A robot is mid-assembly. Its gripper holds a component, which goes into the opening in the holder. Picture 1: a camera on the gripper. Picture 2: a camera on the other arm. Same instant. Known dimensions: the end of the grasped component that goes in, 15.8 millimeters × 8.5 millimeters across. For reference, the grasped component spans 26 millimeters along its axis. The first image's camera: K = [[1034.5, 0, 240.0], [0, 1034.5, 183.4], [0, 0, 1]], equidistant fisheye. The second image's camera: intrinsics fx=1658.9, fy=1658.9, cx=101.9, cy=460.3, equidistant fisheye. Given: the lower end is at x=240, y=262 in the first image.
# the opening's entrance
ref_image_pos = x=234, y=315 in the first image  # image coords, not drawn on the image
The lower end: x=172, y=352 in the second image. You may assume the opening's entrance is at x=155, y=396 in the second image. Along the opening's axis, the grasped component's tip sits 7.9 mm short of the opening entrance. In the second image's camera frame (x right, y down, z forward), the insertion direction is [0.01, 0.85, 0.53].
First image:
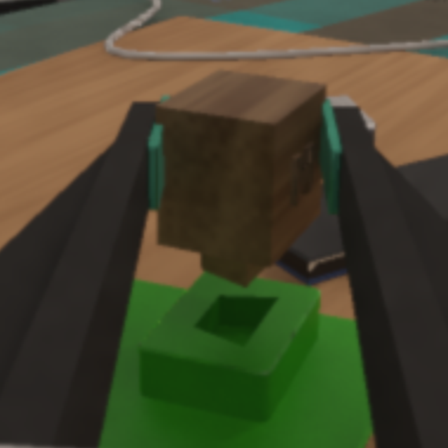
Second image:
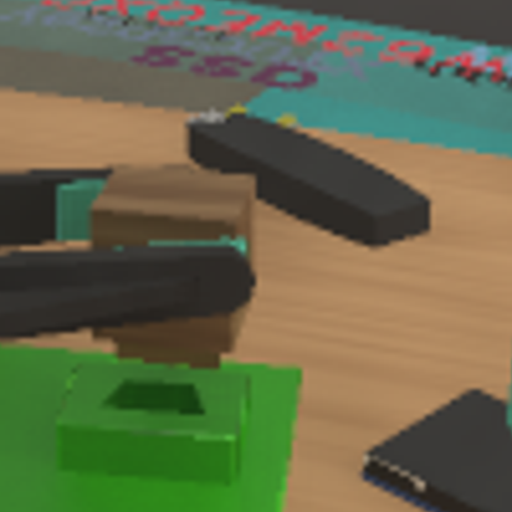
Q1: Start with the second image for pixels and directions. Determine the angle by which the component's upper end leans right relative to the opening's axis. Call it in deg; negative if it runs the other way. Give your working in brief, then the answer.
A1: Lower end at x=172, y=352
20 mm back along its center line: x=174, y=232
If it were straight, that would be at x=174, y=232
The difference has a component of 0.0 px left
At about 6.86 px/mm, that's 0.0 / 6.86 = 0.0 mm
Its upper end leans asin(0.0 / 20) = 0° that way
So: 0
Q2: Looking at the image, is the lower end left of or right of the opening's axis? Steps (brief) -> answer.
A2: Lower end at x=172, y=352, opening at x=155, y=396
Gap along the axis ≈ 7.9 mm
Pushed straight in, it lands at x=172, y=397
Its miss has a component of 16.4 px right
Scale that way ≈ 6.49 px/mm
Offset = 16.4 / 6.49 = 2.5 mm
So: right
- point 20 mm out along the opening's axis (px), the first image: x=236, y=194
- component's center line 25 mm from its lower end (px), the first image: x=244, y=103
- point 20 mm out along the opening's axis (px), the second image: x=156, y=279
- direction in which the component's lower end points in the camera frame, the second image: [0.01, 0.85, 0.53]
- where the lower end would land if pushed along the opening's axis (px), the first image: x=239, y=308
